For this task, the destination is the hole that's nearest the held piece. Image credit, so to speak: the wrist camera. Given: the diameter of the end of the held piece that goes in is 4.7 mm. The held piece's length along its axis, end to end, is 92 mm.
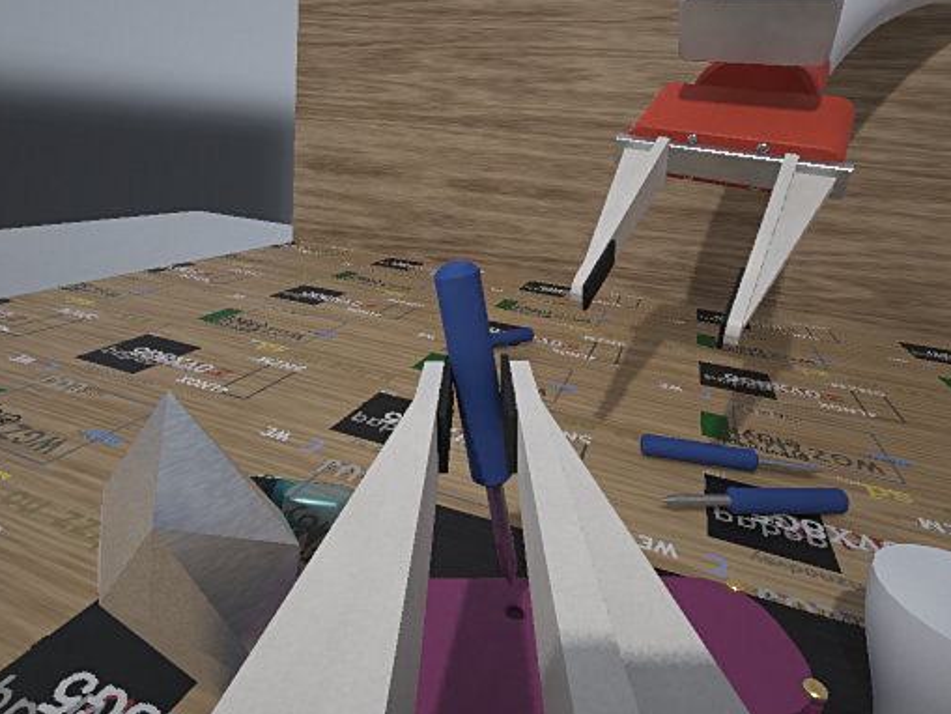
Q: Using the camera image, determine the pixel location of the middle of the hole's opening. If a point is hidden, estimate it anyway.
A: (515, 610)

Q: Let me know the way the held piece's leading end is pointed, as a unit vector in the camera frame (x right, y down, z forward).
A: [0.17, 0.96, 0.23]

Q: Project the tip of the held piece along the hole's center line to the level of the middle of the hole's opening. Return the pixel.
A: (509, 615)

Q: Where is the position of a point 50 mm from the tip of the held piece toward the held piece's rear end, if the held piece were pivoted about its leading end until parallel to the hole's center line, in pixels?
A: (533, 420)

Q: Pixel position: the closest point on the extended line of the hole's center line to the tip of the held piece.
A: (518, 582)

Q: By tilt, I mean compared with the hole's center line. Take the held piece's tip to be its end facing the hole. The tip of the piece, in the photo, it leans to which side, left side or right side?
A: right

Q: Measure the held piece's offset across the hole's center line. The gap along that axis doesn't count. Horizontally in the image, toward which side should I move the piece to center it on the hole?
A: The right.

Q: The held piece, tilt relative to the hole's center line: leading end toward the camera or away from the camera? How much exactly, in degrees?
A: away, 3 degrees
